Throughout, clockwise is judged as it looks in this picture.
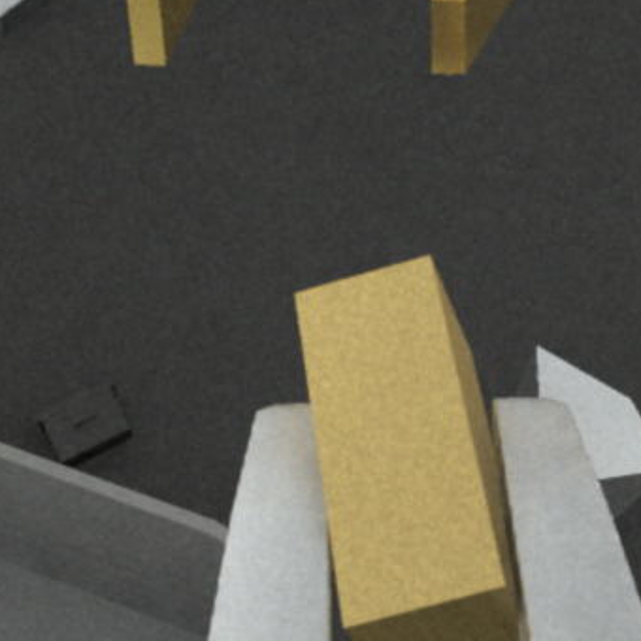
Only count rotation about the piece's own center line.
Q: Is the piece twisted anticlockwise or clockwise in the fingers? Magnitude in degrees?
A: Anticlockwise, 14 degrees
